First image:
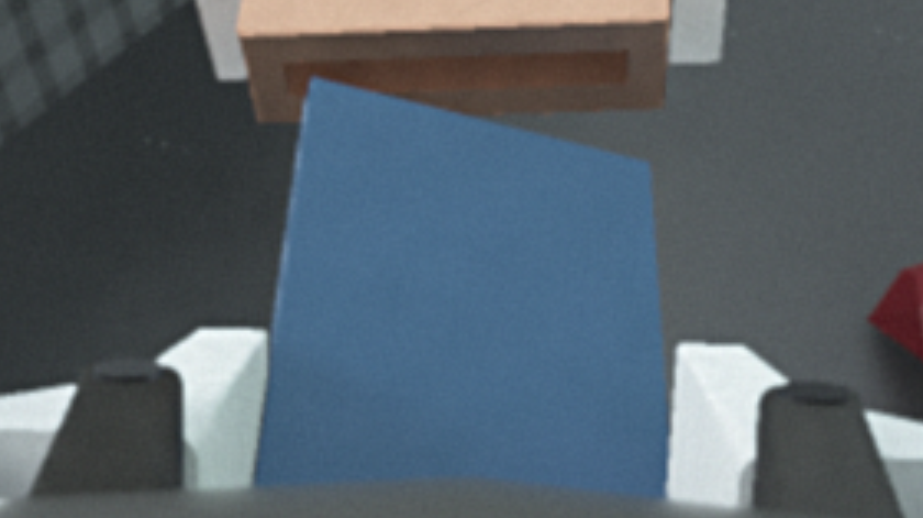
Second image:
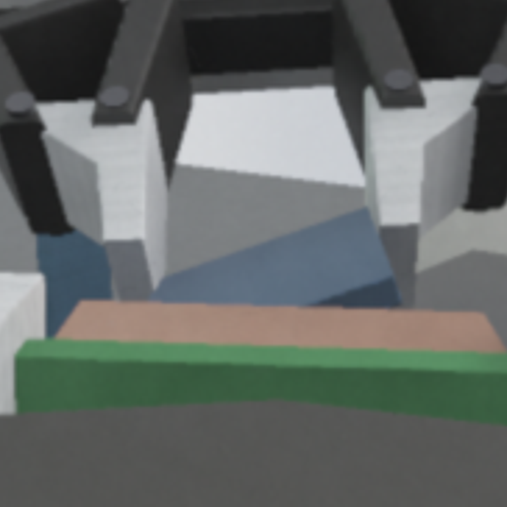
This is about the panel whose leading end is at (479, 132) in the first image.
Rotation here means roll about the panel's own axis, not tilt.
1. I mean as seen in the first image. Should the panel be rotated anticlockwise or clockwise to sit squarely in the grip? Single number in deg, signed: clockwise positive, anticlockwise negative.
-16
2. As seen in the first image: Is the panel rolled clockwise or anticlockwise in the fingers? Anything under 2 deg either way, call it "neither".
Clockwise
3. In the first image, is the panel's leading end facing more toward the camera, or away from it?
Away
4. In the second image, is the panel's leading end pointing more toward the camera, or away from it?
Toward
